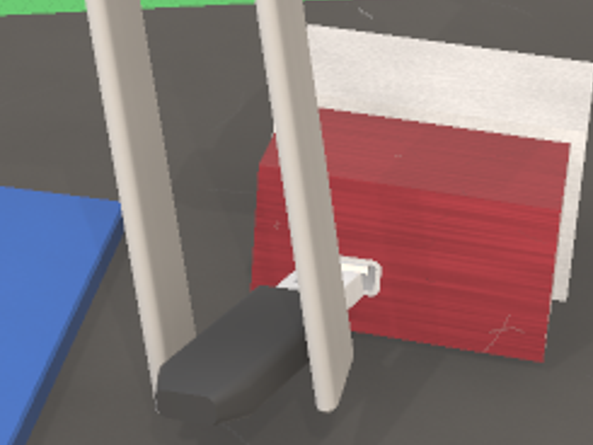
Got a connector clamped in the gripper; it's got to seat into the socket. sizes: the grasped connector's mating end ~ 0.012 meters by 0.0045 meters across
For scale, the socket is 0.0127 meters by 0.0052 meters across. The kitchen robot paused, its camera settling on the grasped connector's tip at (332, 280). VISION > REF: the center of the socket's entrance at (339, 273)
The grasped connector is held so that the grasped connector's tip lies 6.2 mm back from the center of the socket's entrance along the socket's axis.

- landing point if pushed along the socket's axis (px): (338, 263)
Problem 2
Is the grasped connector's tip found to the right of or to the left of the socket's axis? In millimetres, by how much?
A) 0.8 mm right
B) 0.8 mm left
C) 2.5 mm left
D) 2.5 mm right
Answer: B
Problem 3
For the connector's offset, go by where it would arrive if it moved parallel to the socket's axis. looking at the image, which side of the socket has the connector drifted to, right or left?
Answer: left
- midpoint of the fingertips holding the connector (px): (257, 386)
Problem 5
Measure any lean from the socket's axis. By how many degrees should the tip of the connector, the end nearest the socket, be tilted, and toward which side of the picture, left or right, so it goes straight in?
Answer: 17° to the left
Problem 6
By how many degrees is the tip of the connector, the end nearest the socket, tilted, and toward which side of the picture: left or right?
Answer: 17° to the right
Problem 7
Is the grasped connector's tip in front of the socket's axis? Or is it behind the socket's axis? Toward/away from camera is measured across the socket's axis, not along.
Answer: in front
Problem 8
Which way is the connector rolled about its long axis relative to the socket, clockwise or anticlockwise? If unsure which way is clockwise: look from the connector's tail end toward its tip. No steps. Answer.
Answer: anticlockwise
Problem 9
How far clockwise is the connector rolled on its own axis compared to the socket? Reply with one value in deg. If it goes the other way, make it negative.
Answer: -12
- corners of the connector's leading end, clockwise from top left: (300, 264), (361, 271), (364, 295), (303, 288)
